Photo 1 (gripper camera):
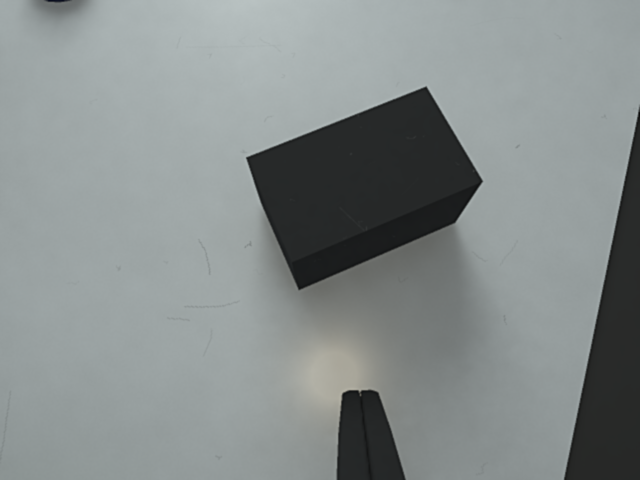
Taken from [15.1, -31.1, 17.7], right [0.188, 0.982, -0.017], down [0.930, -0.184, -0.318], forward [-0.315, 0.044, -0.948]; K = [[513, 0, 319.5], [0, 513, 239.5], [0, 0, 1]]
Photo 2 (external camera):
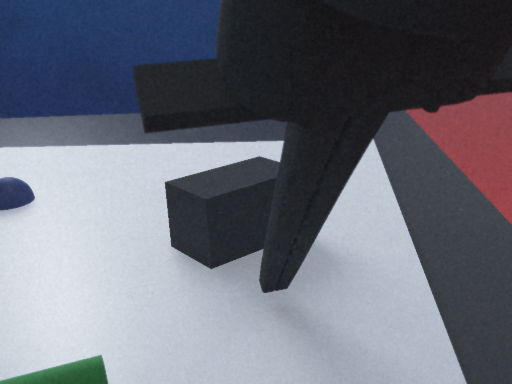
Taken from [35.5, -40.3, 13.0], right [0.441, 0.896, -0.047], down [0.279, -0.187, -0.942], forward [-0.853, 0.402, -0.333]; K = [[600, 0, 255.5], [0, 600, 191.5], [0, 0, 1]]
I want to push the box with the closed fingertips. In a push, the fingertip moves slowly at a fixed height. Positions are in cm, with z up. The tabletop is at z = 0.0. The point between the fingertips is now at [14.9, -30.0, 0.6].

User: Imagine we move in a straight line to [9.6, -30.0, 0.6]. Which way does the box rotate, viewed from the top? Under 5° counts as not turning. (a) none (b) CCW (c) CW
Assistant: c
